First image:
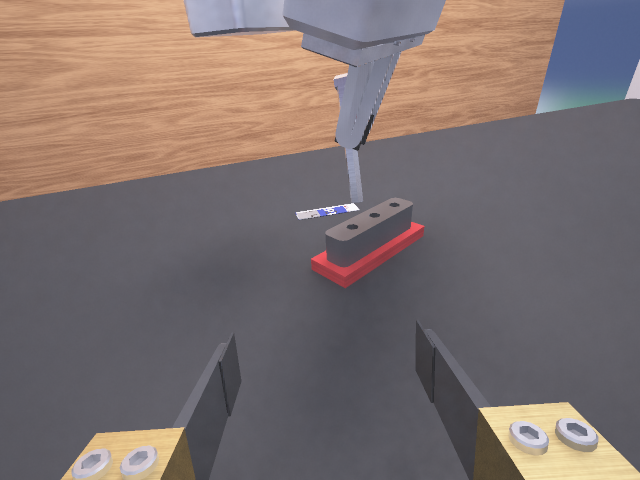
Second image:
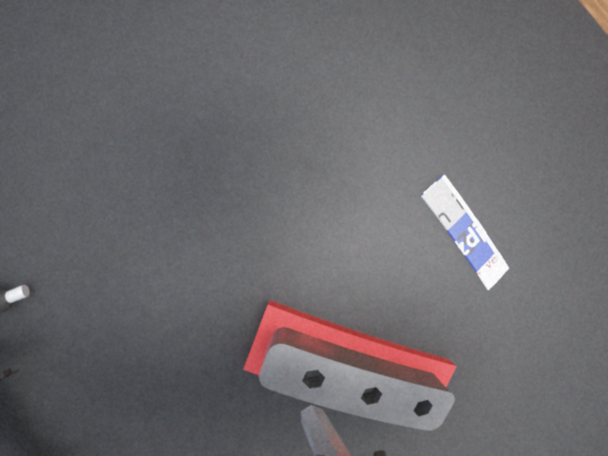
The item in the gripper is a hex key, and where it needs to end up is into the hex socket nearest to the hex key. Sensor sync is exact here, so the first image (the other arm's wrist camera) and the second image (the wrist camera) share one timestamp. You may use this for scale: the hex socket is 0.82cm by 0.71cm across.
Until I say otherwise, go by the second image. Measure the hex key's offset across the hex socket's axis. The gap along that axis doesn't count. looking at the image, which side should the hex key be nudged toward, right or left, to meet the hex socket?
right
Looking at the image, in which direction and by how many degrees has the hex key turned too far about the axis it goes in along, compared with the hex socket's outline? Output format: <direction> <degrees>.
counterclockwise 23.1
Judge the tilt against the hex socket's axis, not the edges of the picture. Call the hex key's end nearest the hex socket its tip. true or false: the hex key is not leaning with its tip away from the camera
false
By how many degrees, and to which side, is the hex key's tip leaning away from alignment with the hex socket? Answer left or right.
9.0 degrees, left
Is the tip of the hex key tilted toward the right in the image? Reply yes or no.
no
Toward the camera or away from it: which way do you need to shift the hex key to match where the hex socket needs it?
Toward
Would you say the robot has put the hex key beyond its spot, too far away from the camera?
Yes
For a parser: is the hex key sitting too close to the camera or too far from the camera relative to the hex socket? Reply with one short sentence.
It is too far from the camera.
